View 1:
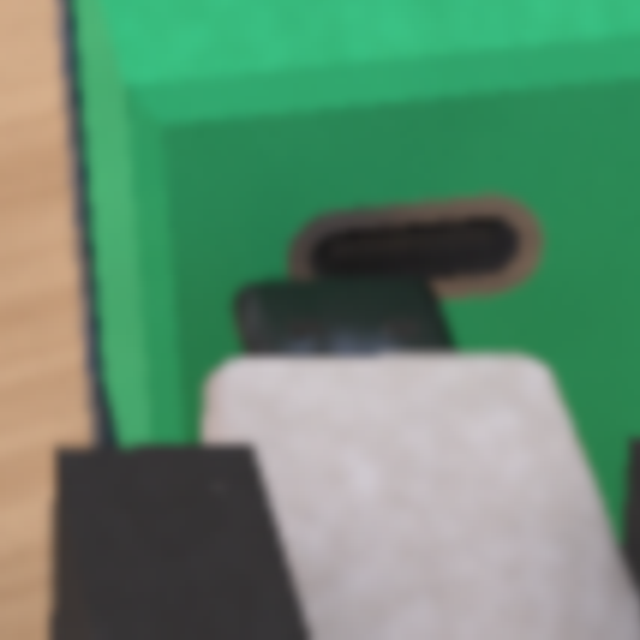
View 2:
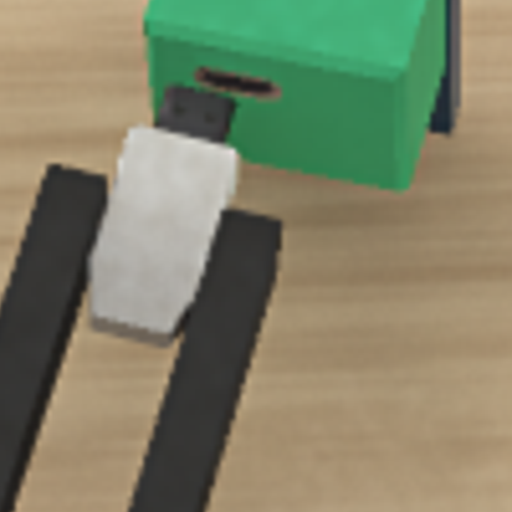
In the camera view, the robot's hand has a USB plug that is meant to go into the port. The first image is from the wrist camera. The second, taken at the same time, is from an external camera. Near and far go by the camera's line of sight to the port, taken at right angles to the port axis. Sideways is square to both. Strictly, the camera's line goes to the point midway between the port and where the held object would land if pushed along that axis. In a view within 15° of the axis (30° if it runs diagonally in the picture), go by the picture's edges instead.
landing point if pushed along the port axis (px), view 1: x=324, y=274
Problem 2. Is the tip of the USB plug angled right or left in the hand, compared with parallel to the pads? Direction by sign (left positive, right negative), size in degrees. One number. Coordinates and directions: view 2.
0
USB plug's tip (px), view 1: x=333, y=300
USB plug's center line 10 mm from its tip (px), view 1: x=389, y=476
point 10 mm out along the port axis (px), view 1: x=475, y=402
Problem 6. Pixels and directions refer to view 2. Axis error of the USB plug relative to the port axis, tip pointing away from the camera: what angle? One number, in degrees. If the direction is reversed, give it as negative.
-5
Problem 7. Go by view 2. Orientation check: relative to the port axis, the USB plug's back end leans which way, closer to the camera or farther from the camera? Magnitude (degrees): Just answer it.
5 degrees farther
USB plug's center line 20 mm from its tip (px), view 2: x=154, y=251
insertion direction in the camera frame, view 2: [0.20, -0.76, 0.62]
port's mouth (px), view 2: x=237, y=83
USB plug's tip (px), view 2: x=202, y=93
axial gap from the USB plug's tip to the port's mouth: 2 mm
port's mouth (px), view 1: x=414, y=252
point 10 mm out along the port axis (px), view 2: x=214, y=157
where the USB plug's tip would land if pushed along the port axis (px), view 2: x=206, y=80
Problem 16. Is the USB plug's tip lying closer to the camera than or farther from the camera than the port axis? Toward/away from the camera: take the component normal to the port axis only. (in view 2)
farther
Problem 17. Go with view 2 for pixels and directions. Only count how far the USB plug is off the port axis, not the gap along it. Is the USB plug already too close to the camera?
No
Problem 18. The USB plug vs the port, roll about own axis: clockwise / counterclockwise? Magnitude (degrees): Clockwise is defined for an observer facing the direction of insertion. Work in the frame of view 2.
6 degrees clockwise
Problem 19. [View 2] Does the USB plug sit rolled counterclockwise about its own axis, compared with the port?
no
